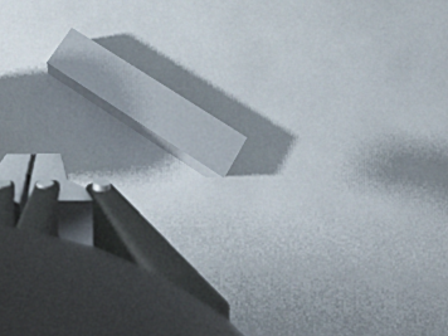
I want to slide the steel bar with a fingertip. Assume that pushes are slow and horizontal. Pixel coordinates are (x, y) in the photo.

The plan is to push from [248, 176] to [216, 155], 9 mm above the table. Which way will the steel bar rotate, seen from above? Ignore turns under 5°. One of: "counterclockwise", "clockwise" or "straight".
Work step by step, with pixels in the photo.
In the photo, it goes mostly left.
The center of mass is at [138, 102].
The push's line passes through the center of mass.
Pushing left, through the center of mass, slides it with almost no turn.
Answer: straight
